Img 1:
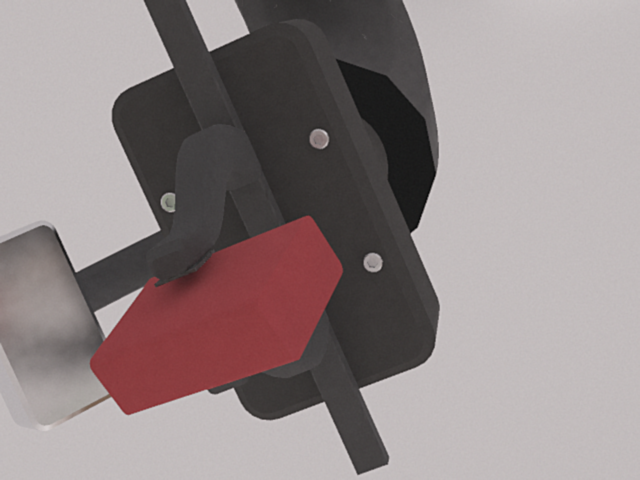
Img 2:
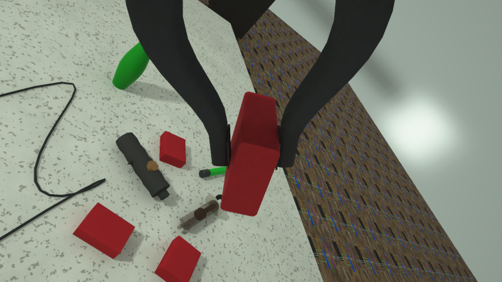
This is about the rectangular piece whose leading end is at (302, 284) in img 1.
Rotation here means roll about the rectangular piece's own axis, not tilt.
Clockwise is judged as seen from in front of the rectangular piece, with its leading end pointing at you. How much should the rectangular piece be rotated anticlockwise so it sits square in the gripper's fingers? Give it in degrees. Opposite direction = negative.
-14
